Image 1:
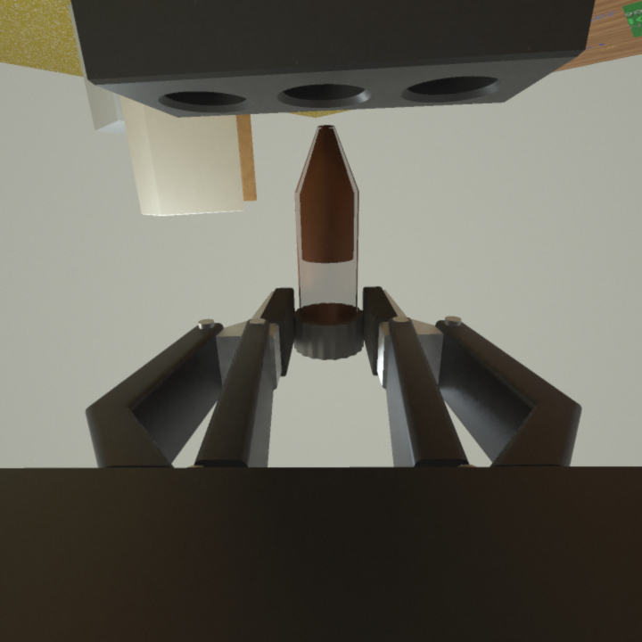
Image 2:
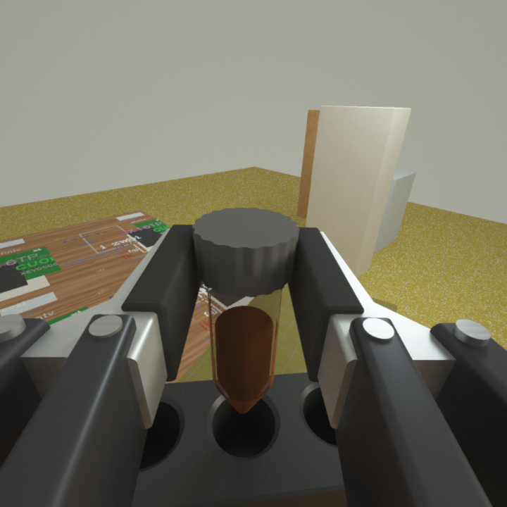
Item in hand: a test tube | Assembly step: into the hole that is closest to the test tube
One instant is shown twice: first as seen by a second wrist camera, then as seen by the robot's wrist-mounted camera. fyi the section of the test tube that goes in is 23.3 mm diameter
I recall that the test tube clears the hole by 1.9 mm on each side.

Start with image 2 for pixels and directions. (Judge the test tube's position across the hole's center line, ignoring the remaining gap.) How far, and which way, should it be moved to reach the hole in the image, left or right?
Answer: 0.6 mm right
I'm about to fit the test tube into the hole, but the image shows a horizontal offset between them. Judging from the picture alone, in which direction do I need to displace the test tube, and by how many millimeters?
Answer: Right, 0.6 mm.
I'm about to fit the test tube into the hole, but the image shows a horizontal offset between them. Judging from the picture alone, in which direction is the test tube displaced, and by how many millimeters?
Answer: Left, 0.6 mm.
